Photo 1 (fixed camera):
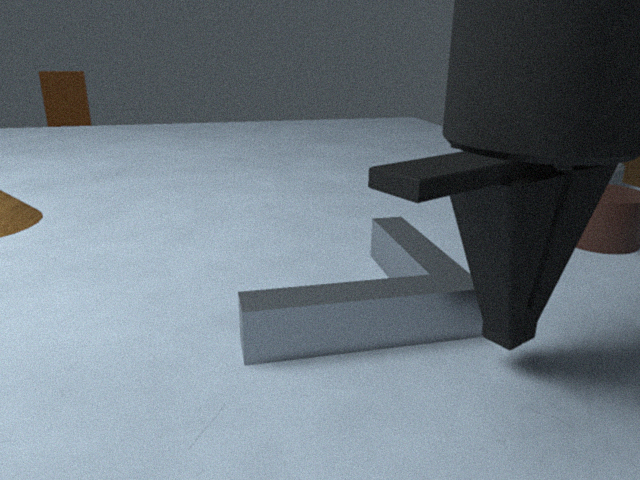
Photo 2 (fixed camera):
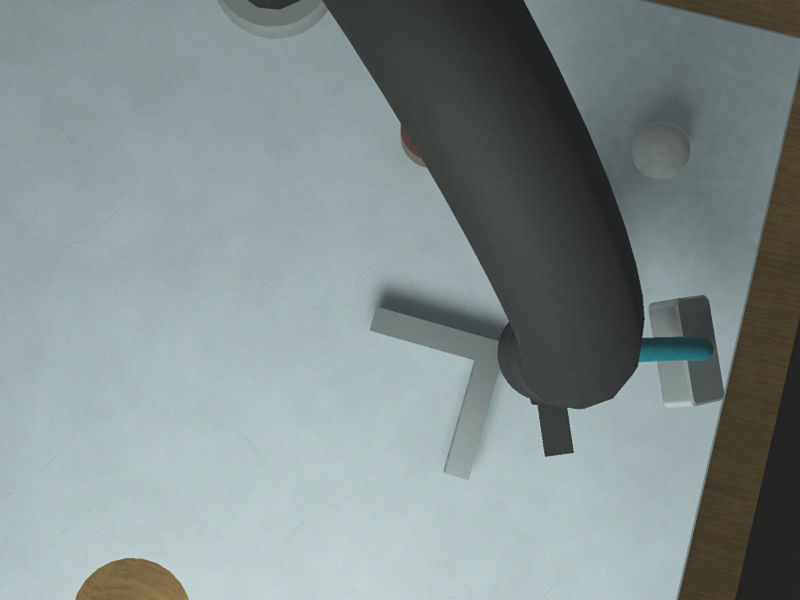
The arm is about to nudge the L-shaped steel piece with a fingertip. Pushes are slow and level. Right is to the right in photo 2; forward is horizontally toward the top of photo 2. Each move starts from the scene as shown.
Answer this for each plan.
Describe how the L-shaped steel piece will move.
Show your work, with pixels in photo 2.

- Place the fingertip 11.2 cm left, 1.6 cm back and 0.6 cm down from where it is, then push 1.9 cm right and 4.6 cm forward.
Center of mass: (453, 375)
Path: (371, 376) to (398, 310)
Looking along the push, its line passes 5.2 cm left of the center of mass.
Pushing on the left turns it clockwise.
Answer: It slides, and turns clockwise by about 25° (seen from above).

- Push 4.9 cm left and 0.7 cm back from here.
Center of mass: (453, 375)
Path: (532, 353) to (462, 362)
Looking along the push, its line passes 0.7 cm right of the center of mass.
Pushing on the right turns it counterclockwise.
Answer: It slides, and turns counterclockwise by about 20° (seen from above).

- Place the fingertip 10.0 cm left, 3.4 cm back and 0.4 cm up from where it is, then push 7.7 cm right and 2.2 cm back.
Center of mass: (453, 375)
Path: (388, 401) to (501, 433)
Looking along the push, its line passes 3.0 cm right of the center of mass.
Pushing on the right turns it counterclockwise.
Answer: It slides, and turns counterclockwise by about 30° (seen from above).
